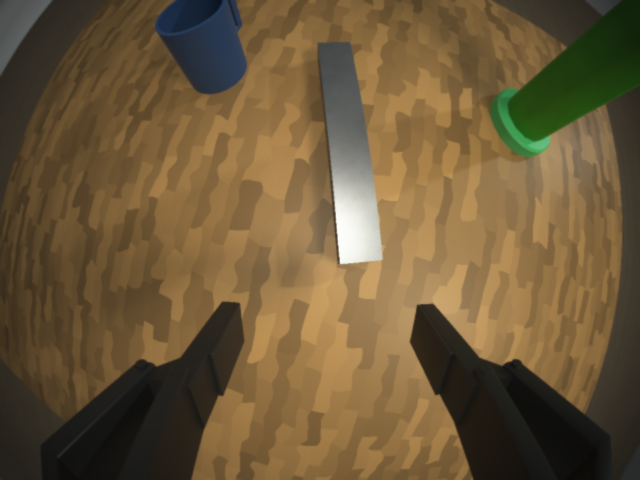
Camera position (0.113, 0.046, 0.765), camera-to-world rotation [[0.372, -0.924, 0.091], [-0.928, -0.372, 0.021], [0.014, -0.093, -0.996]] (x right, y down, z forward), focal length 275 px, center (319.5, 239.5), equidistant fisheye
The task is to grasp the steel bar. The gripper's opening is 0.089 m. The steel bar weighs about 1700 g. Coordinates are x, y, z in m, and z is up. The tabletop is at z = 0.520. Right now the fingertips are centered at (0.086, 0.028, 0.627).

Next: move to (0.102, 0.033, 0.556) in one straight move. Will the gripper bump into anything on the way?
No

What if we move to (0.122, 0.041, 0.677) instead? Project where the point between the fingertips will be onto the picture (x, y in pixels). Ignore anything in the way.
(340, 242)

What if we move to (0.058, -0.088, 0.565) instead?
(442, 383)

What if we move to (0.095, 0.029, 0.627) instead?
(334, 309)

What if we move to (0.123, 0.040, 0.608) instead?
(332, 252)

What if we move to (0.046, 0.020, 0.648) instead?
(314, 417)

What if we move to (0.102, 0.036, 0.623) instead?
(326, 291)

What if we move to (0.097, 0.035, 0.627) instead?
(324, 302)

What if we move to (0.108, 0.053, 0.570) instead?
(303, 267)
